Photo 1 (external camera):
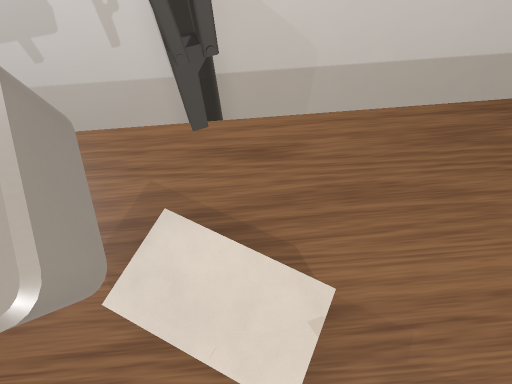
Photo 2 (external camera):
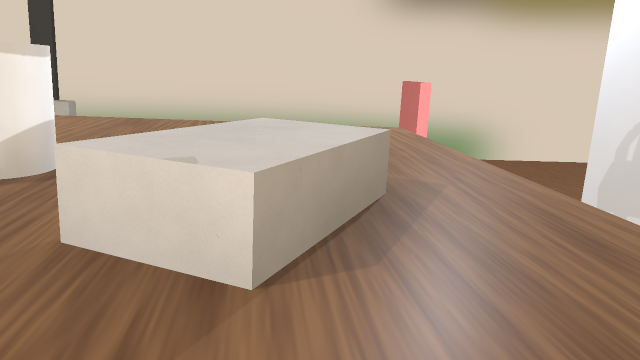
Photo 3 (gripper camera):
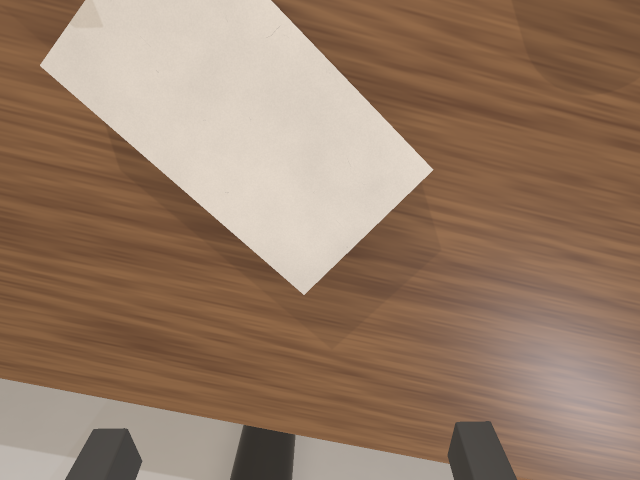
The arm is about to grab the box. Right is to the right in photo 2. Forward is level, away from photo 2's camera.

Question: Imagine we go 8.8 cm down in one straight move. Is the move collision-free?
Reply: Yes.
